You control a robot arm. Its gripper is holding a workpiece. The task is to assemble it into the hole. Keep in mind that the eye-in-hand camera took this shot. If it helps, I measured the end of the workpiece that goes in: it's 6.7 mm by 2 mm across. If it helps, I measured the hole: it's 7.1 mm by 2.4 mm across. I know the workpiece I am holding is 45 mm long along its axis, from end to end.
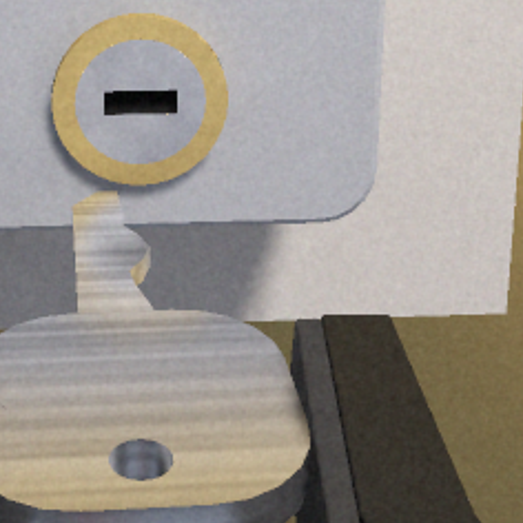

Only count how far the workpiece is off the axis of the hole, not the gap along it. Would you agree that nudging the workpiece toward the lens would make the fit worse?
No
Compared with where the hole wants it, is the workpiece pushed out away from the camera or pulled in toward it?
Pushed out
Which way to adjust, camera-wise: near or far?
Near.
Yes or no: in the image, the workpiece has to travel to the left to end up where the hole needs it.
No
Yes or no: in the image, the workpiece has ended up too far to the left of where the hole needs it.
Yes
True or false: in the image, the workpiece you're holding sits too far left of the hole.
True
